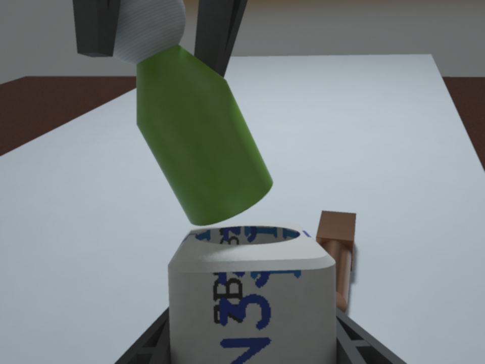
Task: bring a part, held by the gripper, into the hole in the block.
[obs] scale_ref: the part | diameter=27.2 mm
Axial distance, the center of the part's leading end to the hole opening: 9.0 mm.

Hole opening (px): (247, 234)
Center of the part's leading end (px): (231, 201)
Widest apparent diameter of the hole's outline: 106 px
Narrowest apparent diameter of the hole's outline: 19 px
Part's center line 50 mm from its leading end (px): (149, 38)
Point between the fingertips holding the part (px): (157, 72)
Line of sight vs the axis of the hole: 80 degrees
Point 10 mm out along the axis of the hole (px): (246, 199)
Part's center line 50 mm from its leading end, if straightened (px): (227, 27)
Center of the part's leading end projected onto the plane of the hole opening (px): (232, 231)
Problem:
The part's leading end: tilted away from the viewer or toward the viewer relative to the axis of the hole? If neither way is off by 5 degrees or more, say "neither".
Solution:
Away
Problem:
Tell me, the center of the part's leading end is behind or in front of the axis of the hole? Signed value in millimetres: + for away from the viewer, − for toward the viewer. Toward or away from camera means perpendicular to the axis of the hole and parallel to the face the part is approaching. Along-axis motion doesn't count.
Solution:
4.9
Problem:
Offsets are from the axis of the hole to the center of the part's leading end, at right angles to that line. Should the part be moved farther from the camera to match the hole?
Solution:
No
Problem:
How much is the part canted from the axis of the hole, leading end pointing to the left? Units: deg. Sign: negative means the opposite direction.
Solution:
-24
